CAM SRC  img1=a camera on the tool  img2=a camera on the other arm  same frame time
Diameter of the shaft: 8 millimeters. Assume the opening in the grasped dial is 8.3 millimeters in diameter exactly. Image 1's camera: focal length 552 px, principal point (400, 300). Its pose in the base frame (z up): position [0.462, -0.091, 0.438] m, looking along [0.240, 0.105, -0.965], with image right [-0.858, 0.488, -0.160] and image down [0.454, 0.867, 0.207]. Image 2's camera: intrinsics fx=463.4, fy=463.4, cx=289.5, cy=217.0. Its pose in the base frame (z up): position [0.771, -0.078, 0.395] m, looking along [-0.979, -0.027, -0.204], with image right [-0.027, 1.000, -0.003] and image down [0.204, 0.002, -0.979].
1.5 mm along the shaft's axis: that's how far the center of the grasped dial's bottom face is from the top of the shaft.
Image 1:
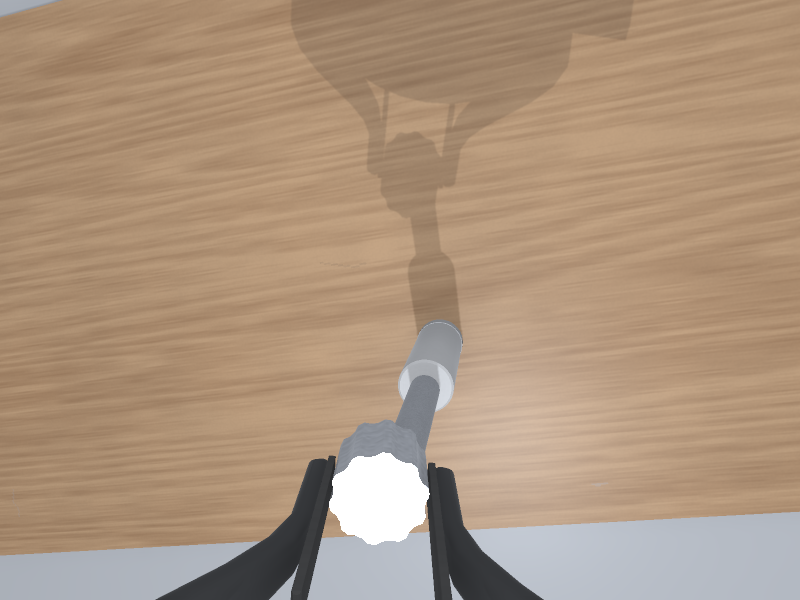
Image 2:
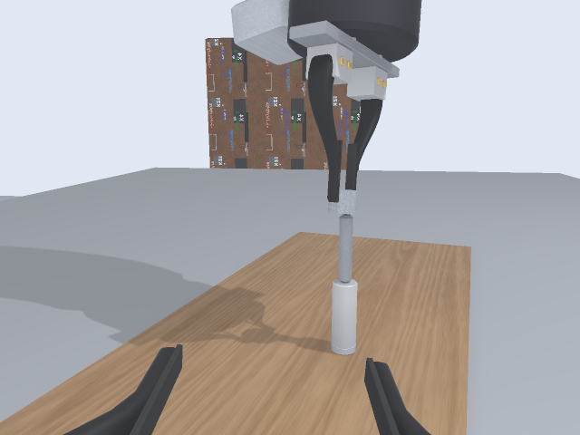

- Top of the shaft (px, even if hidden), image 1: (400, 464)
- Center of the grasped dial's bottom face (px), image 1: (382, 460)
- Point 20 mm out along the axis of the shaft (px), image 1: (381, 525)
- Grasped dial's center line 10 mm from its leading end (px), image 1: (380, 487)
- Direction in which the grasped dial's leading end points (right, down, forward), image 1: [0.00, -0.19, 0.98]
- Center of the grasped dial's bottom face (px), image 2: (342, 213)
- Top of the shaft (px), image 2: (346, 214)
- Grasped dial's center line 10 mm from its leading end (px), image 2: (343, 196)
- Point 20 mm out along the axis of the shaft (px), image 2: (347, 181)
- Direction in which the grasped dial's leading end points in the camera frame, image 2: [-0.06, 1.00, 0.06]
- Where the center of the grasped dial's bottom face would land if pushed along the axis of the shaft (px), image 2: (342, 215)
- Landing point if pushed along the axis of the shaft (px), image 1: (383, 457)

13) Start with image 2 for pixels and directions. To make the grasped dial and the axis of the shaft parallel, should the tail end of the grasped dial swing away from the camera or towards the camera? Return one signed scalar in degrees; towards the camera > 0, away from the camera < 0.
+9

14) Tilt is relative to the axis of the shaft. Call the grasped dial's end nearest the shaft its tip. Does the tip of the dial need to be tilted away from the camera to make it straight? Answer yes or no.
yes

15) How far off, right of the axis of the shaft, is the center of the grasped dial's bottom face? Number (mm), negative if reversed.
-2.5

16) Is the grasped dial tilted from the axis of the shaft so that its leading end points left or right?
Left

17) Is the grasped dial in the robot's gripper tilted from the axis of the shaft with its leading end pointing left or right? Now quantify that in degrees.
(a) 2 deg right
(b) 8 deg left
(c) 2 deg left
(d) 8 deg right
c

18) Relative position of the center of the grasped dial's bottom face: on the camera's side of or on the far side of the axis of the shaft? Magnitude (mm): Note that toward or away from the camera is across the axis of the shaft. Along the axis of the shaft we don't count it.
Camera's side, 2.7 mm

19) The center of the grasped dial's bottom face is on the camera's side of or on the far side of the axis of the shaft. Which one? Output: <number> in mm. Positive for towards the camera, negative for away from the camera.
+2.7
